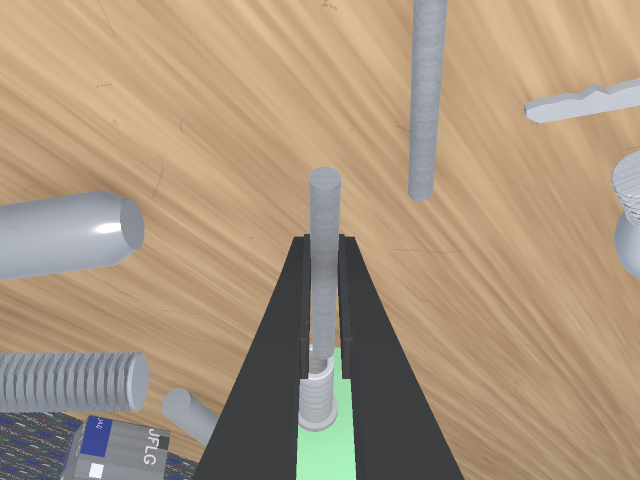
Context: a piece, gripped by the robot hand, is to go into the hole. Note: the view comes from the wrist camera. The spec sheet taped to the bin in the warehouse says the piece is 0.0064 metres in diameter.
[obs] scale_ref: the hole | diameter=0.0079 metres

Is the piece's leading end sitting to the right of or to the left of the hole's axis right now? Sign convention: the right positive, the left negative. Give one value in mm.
2.7
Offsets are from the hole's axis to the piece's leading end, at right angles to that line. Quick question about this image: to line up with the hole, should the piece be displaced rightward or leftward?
It should be displaced leftward.
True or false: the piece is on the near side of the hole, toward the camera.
True
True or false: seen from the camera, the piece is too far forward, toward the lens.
True
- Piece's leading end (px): (323, 349)
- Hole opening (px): (314, 360)
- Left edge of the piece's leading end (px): (312, 349)
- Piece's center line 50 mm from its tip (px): (324, 244)
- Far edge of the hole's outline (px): (314, 349)
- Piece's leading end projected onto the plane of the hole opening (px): (323, 362)
